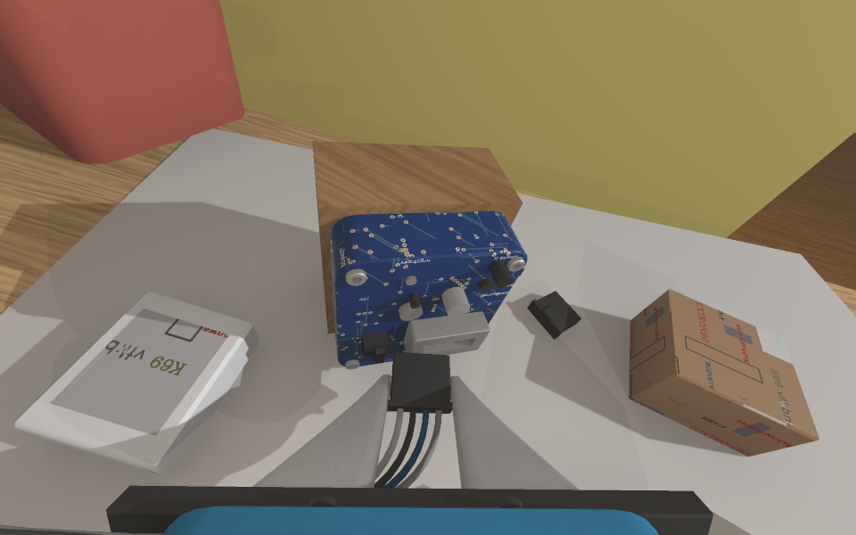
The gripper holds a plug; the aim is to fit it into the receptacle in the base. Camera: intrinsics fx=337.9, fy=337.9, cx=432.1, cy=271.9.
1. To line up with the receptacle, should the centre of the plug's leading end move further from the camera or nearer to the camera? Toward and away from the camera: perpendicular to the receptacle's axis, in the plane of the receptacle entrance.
Further

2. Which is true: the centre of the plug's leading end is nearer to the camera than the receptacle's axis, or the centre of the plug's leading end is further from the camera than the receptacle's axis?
Nearer

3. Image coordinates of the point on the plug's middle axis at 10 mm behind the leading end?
[420, 384]

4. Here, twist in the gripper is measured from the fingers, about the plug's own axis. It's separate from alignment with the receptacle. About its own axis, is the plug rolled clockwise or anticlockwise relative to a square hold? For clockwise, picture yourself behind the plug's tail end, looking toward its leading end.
Clockwise

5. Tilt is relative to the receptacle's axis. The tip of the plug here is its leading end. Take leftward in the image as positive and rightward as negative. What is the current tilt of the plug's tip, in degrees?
-15°

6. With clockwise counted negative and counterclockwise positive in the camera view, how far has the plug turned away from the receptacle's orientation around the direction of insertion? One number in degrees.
+3°

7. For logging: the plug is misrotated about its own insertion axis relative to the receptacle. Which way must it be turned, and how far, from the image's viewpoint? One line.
clockwise 3 degrees

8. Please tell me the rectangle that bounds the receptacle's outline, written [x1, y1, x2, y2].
[421, 337, 476, 354]

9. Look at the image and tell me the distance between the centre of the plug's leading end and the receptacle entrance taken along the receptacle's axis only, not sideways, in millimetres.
3

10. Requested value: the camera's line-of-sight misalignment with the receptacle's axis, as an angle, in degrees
67

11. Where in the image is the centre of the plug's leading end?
[421, 356]

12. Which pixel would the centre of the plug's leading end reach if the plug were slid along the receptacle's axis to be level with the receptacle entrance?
[419, 349]

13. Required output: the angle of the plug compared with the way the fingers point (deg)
41

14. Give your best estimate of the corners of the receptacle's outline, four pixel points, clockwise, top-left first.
[425, 345], [476, 337], [470, 346], [421, 354]

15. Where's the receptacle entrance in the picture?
[449, 346]
